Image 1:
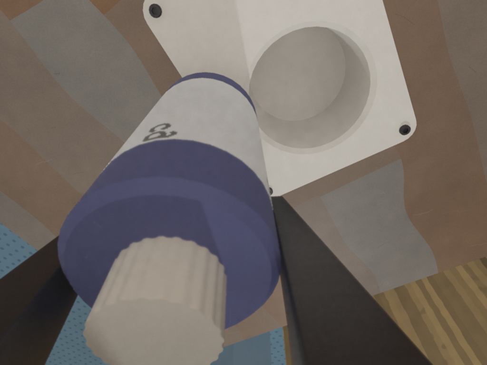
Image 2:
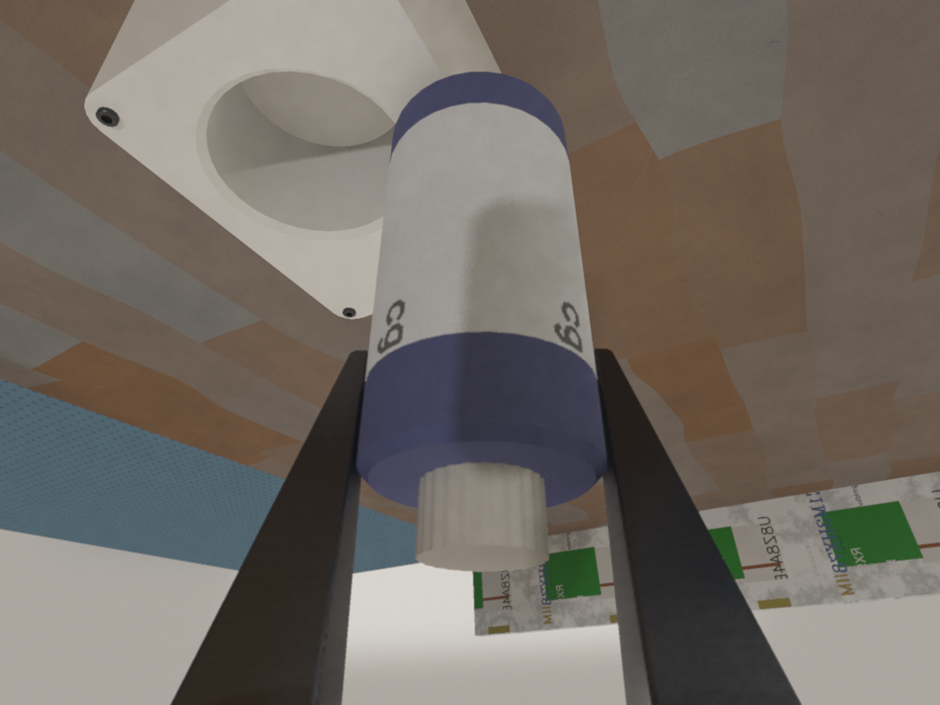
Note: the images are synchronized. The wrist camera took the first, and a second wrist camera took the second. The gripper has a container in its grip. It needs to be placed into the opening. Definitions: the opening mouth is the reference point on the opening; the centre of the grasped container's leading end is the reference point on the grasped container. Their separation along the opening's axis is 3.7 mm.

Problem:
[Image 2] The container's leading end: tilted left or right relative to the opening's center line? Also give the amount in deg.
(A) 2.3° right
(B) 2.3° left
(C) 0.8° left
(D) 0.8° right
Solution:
A
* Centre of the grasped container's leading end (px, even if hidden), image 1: (208, 121)
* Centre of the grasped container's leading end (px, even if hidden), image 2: (478, 146)
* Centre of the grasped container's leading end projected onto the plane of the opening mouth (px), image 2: (478, 136)
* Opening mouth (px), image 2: (311, 168)
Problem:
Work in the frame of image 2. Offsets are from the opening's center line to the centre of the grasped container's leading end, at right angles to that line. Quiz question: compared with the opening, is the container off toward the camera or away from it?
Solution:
Toward it
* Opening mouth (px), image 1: (309, 95)
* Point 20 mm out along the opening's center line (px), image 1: (318, 110)
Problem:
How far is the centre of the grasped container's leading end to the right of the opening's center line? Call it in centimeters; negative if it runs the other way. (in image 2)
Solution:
+4.12
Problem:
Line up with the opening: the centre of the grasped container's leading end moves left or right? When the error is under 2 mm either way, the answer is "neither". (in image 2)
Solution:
Left
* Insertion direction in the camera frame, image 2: [-0.04, -0.85, 0.52]
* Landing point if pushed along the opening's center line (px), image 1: (209, 118)
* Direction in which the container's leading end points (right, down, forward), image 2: [0.00, -0.86, 0.52]
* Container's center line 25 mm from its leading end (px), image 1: (202, 146)
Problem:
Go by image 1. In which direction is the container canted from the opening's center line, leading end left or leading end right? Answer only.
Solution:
Left
